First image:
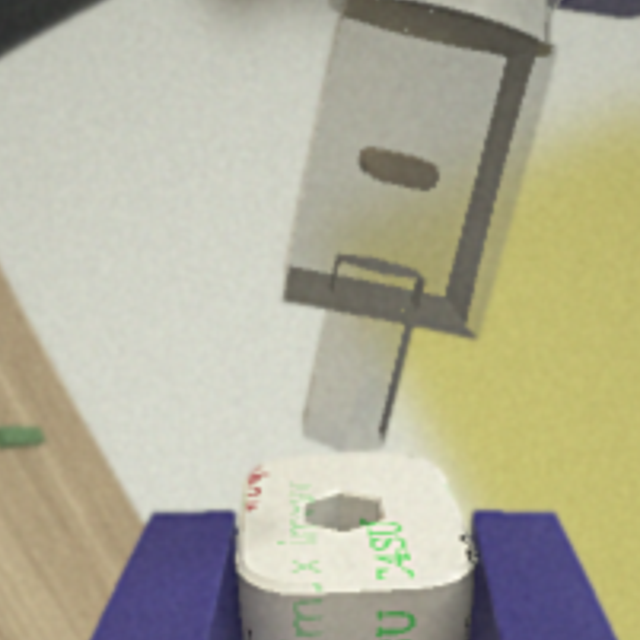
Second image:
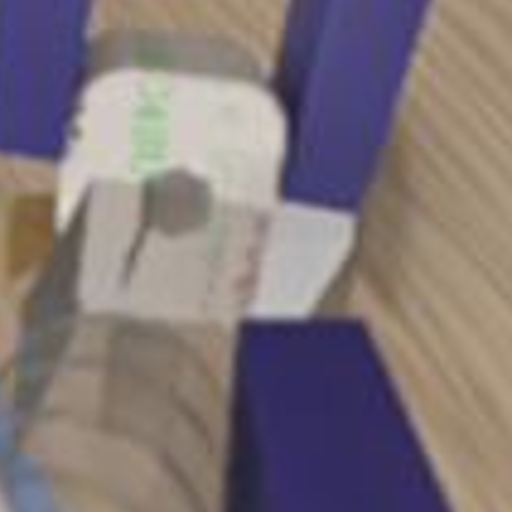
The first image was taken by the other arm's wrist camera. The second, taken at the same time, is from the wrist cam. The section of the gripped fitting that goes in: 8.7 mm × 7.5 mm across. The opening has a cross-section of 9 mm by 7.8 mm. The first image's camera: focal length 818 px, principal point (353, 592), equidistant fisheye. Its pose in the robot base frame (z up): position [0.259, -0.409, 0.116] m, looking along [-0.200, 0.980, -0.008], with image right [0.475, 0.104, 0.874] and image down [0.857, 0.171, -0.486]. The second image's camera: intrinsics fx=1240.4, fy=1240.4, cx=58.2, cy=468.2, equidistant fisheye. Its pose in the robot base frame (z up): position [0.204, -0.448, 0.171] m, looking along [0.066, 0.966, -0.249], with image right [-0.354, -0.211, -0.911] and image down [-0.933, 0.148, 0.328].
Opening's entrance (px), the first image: (342, 509)
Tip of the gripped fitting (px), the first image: (341, 435)
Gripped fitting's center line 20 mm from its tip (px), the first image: (389, 227)
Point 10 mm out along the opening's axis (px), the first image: (340, 418)
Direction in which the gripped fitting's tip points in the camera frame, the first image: [-0.21, 0.82, 0.53]
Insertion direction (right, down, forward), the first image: [0.01, 0.84, 0.55]
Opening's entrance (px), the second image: (177, 204)
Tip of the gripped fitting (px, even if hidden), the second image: (190, 215)
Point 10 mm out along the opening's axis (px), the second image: (184, 246)
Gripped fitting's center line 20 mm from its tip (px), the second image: (158, 306)
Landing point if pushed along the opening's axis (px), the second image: (182, 177)
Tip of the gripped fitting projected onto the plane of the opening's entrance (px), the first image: (342, 524)
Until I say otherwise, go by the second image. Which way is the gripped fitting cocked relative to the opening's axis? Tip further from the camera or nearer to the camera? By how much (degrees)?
4° further
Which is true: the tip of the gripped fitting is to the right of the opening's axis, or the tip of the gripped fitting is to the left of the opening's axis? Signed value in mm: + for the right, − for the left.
1.1
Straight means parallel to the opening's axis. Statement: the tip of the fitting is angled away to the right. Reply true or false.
true
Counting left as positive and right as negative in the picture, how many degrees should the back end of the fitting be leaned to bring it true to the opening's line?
-12°
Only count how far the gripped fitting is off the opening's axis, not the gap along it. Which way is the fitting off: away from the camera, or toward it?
toward
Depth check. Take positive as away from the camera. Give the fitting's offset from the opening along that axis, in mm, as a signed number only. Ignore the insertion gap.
-3.0
